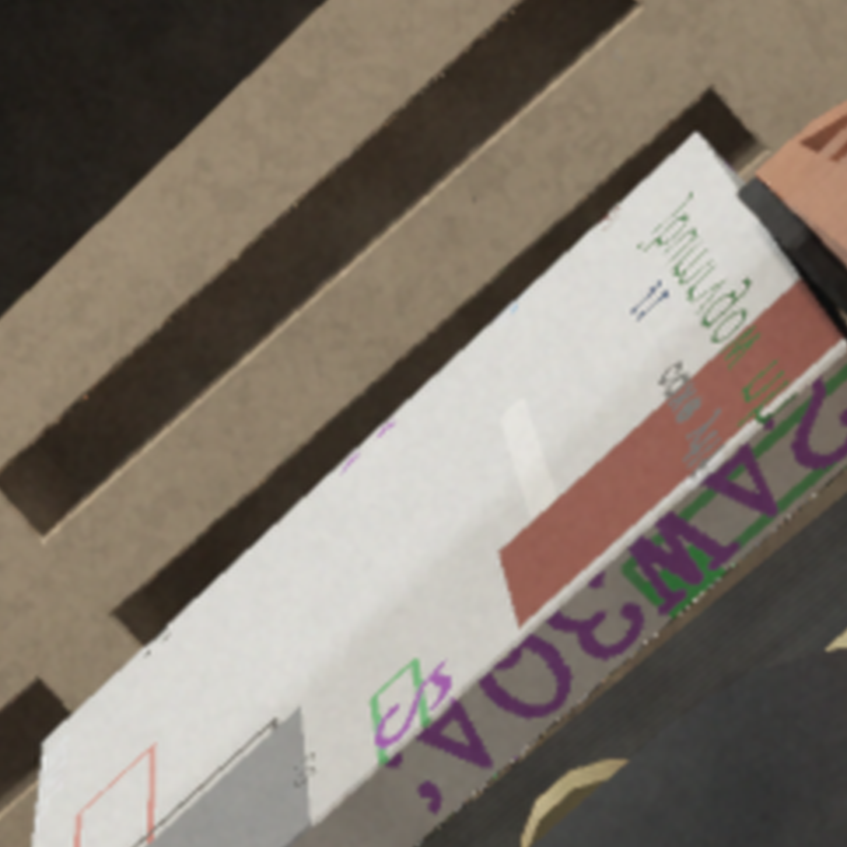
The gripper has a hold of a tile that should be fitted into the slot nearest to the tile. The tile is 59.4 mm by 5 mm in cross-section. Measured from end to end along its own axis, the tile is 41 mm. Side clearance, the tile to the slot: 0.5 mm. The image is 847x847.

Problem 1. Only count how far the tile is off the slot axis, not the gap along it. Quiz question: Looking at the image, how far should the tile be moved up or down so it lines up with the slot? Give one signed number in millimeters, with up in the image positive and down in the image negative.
+1 mm
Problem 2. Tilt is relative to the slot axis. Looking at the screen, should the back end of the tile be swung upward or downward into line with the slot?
upward
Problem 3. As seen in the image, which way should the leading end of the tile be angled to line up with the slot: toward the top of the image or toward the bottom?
bottom
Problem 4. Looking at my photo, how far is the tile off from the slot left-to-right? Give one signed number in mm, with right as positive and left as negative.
-1 mm
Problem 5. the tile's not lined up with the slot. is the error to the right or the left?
to the left
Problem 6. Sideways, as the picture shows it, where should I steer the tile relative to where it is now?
Further right
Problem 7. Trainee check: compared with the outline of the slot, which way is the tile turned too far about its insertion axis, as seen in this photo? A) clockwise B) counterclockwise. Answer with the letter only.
B
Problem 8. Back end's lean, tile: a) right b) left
a
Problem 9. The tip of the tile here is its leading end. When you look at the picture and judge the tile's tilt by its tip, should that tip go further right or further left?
The tip should go further right.
